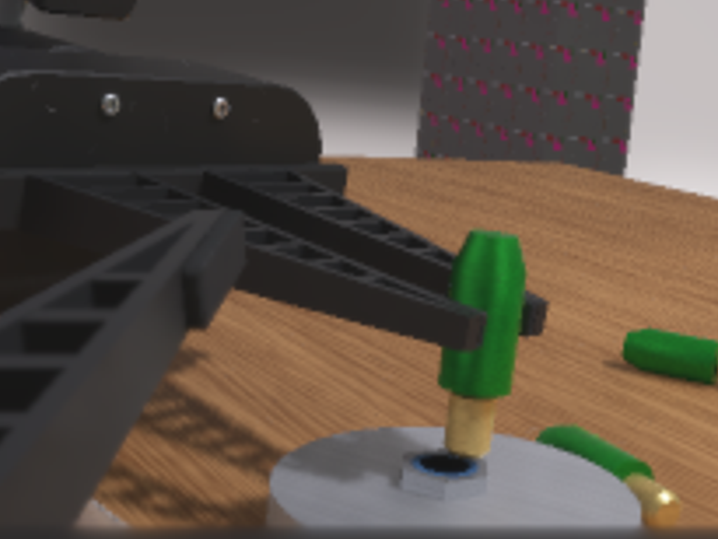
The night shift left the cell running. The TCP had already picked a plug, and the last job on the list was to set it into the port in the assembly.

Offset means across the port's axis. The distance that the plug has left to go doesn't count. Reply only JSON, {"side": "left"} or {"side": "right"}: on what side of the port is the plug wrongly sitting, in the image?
{"side": "right"}
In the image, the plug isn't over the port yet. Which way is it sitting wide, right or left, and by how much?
Right, 4.0 mm
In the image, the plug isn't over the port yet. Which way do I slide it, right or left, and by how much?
Left, 4.0 mm
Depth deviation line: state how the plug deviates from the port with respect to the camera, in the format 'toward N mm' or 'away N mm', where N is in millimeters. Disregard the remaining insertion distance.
away 3.0 mm
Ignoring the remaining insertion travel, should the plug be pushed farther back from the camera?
No.
